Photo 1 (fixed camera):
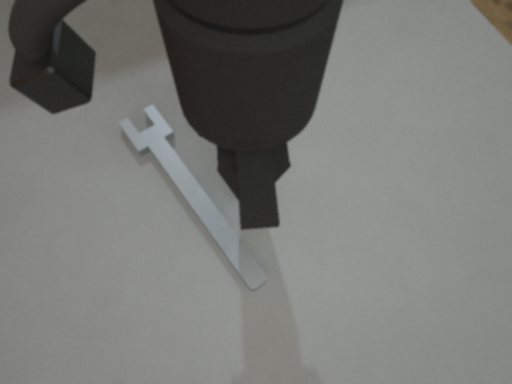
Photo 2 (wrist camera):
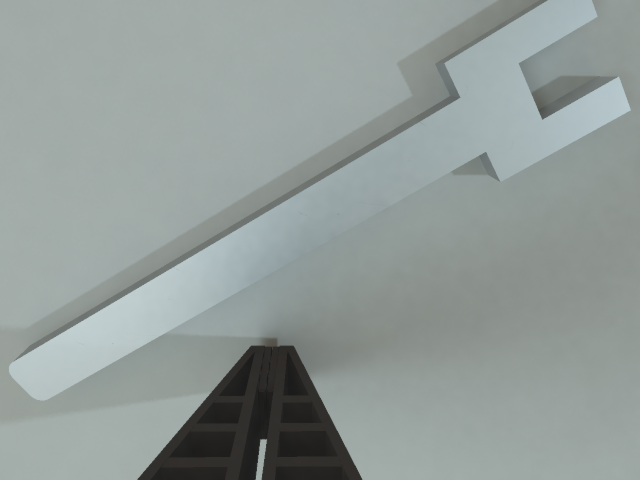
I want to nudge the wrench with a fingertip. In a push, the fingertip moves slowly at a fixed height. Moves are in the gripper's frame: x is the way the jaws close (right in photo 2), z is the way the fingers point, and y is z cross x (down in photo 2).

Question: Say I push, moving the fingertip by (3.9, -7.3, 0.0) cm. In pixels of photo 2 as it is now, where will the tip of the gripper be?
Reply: (442, 88)

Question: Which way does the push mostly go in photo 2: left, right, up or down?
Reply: up

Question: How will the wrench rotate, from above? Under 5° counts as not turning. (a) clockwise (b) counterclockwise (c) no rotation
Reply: b

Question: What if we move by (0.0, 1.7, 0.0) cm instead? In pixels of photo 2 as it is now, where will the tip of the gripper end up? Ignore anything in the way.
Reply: (274, 418)

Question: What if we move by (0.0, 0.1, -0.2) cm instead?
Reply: (272, 375)
